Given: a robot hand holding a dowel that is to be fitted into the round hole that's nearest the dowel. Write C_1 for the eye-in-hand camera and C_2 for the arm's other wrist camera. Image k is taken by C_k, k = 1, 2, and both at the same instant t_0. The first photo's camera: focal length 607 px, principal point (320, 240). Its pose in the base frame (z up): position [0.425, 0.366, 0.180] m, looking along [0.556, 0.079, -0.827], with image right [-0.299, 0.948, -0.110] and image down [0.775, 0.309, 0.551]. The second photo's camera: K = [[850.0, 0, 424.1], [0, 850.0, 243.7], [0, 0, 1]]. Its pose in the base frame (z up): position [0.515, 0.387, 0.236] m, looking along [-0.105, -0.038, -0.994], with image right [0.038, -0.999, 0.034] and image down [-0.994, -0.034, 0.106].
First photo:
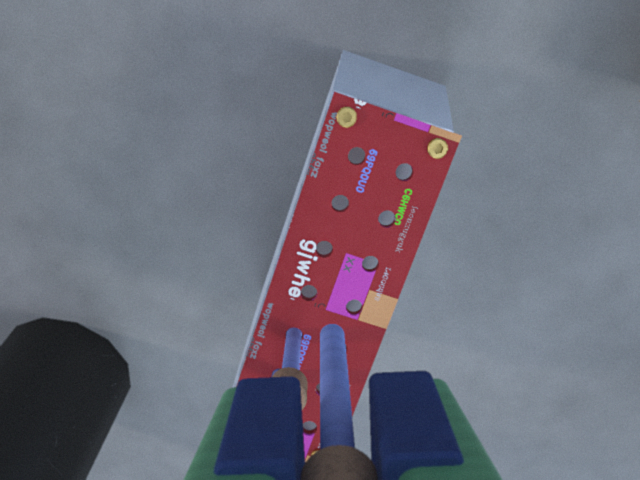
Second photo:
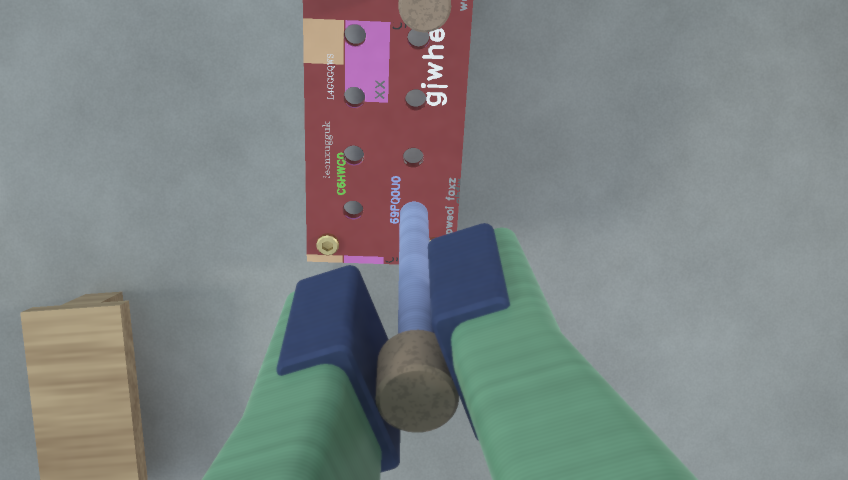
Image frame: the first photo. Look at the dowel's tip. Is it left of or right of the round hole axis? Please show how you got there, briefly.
Leading end at (332, 334), round hole at (324, 249)
Gap along the axis ≈ 64.2 mm
Pushed straight in, it lands at (328, 248)
Its miss has a component of 3.8 px right
Scale that way ≈ 3.36 px/mm
Offset = 3.8 / 3.36 = 1.1 mm
Answer: right
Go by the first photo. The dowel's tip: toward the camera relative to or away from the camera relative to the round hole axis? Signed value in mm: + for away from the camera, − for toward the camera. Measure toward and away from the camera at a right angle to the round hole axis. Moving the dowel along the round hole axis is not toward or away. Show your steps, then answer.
The first photo: leading end at (332, 334), round hole at (324, 249)
The second photo: leading end at (413, 213), round hole at (415, 100)
Let g be the gap along the axis, d the offset away from the first photo's camera, and s the offset to the right in the first photo
s ≈ 1.1 mm
In the first photo it looks 16.7 mm out along the axis: 0.26 g + 0.96 d - 0.01 s = 16.7
In the second photo it looks 19.0 mm out along the axis: 0.29 g - 0.92 d + 0.27 s = 19.0
Solving: g = 64.4 mm, d = 0.0 mm
Answer: 0.0
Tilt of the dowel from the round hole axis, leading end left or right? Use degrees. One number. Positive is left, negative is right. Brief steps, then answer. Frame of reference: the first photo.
Leading end at (332, 334)
30 mm back along its center line: (336, 416)
If it were straight, that would be at (335, 416)
The difference has a component of 0.1 px right
At about 6.78 px/mm, that's 0.1 / 6.78 = 0.0 mm
Its back end leans asin(0.0 / 30) = 0° that way
Answer: 0
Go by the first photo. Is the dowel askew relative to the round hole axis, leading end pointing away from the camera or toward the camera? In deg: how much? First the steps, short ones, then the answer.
Leading end at (332, 334)
30 mm back along its center line: (336, 416)
If it were straight, that would be at (335, 416)
The difference has a component of 0.0 px toward the camera
At about 6.07 px/mm, that's 0.0 / 6.07 = 0.0 mm
Its back end leans asin(0.0 / 30) = 0° that way
Answer: 0 degrees
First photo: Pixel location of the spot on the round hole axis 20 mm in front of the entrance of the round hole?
(324, 269)
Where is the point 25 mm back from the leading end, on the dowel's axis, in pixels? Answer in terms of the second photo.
(415, 285)
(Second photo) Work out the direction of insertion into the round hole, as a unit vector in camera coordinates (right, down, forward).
[-0.02, -0.44, 0.90]
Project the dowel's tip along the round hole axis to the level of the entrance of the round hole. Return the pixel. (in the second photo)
(411, 102)
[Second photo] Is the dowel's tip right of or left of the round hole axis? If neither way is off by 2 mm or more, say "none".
none
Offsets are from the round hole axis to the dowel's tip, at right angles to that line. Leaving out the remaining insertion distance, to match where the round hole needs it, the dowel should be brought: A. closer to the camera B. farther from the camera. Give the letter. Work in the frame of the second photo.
A
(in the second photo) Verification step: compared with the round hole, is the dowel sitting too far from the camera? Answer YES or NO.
YES
